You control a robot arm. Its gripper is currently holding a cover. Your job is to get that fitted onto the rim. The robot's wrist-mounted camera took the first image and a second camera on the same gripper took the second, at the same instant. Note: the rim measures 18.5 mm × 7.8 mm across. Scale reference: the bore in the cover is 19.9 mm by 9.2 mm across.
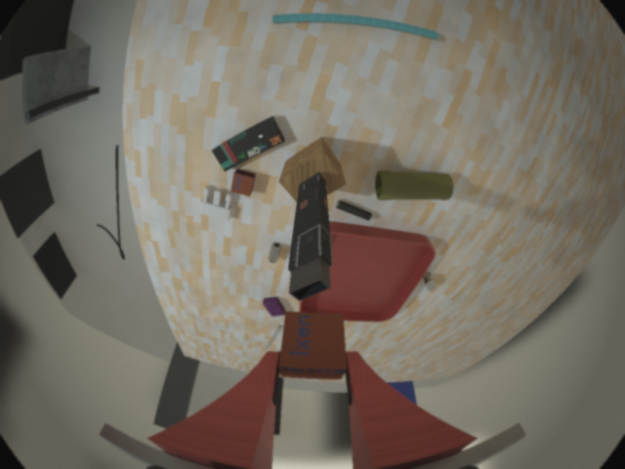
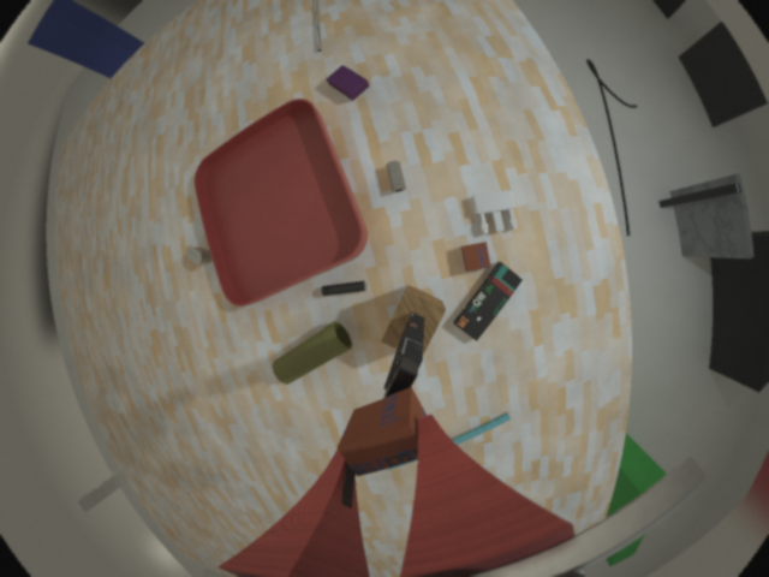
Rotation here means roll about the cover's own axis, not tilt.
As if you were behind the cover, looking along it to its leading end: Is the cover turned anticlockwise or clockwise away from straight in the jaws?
Clockwise

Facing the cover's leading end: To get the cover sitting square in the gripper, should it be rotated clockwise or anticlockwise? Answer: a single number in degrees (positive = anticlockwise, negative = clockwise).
-3

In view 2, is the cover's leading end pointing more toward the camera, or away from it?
Away

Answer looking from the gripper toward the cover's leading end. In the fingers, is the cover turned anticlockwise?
No

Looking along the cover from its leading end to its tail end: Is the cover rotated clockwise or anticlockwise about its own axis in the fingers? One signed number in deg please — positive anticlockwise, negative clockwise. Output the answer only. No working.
3
